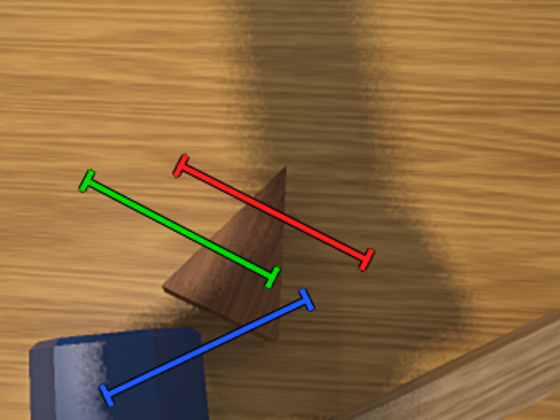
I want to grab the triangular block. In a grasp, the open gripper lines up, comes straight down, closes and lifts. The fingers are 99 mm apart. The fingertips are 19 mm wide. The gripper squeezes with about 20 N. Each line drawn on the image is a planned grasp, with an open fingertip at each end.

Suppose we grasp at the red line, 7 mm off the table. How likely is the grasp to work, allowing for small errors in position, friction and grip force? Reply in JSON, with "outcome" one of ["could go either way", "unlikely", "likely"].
{"outcome": "likely"}
